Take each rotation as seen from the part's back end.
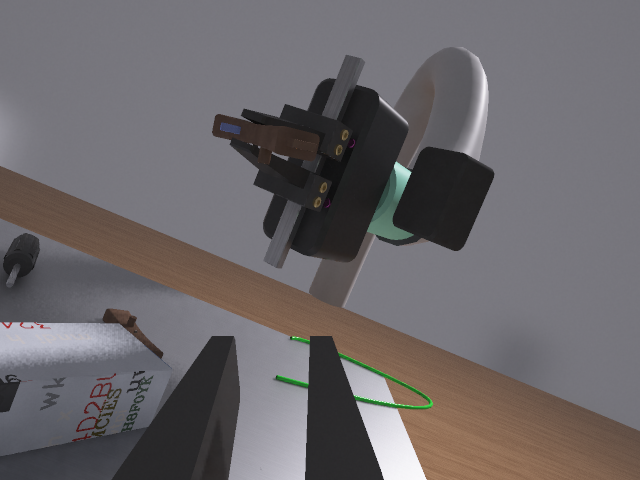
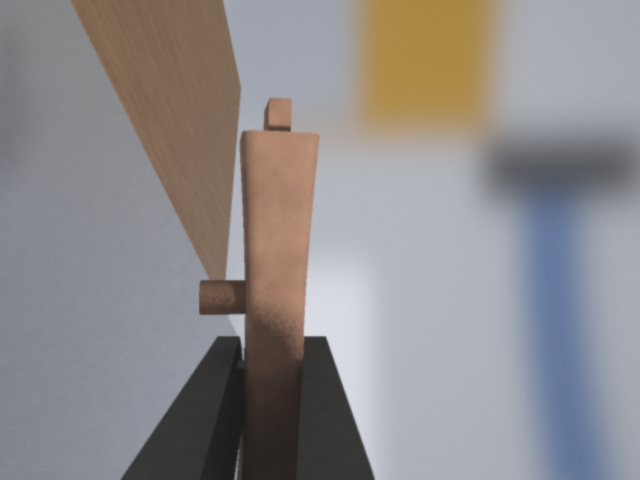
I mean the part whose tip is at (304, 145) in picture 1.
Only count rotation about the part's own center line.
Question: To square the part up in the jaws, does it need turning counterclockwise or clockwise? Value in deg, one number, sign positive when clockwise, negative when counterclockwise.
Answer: -10.2
